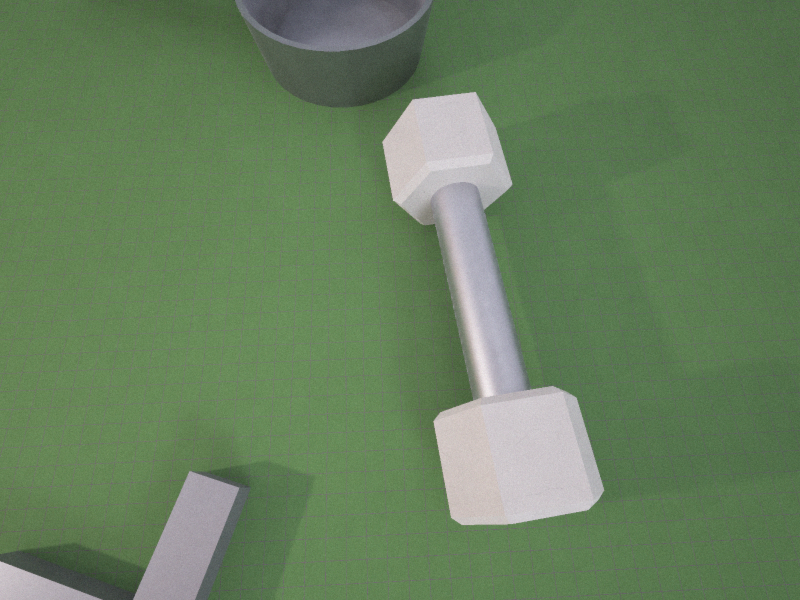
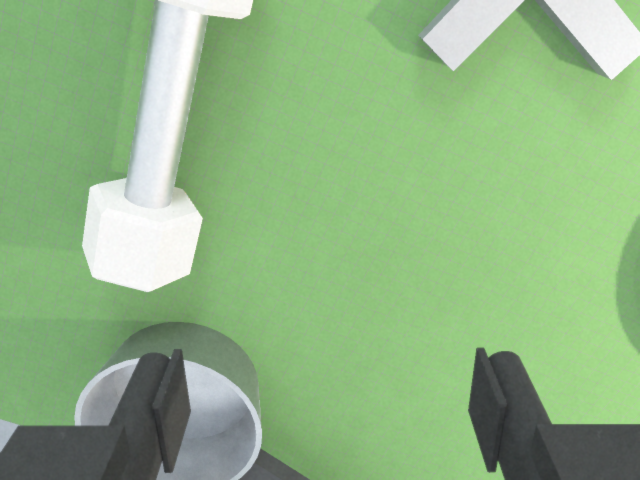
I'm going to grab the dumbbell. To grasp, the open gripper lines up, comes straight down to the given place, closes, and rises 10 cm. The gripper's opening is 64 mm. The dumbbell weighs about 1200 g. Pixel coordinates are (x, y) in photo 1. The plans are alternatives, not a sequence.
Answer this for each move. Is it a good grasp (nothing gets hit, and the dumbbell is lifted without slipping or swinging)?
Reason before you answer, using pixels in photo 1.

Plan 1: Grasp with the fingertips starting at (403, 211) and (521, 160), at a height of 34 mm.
Way in: clear.
The fingers overlap it by 18 mm from their tips.
They meet a corner or a slope.
That's too steep for friction to hold.
Answer: No.

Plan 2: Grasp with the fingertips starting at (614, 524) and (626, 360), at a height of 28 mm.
Way in: clear.
The fingers overlap it by 7 mm from their tips.
They meet a corner or a slope.
That's too steep for friction to hold.
Answer: No.
